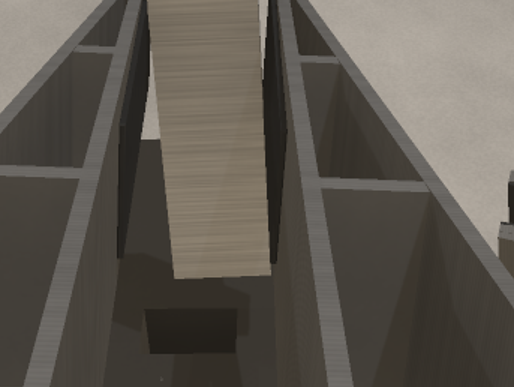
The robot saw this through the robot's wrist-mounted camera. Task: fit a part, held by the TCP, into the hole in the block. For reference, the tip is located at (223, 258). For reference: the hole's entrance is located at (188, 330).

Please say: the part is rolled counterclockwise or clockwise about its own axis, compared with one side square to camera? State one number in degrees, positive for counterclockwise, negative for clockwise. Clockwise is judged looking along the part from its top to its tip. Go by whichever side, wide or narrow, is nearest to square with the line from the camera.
-4
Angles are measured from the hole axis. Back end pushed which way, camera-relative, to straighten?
Toward the camera.
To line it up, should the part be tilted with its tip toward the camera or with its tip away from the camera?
Tilt it 7° with its tip away from the camera.
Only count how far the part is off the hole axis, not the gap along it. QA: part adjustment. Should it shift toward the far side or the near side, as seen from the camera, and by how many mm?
Near side, 2 mm
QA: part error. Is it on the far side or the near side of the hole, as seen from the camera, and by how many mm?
Far side, 2 mm
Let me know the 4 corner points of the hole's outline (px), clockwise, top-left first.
(144, 308), (237, 307), (235, 353), (138, 354)
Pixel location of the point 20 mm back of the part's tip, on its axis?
(215, 155)
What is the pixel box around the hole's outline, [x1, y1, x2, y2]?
[138, 307, 237, 354]
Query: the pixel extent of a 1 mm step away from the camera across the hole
5.3
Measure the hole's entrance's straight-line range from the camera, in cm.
18.7 cm
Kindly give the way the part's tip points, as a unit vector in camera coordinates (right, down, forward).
[0.04, 0.90, 0.43]
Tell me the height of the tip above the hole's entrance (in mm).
14
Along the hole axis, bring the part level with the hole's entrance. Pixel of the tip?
(227, 317)
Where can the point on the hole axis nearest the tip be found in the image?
(182, 271)
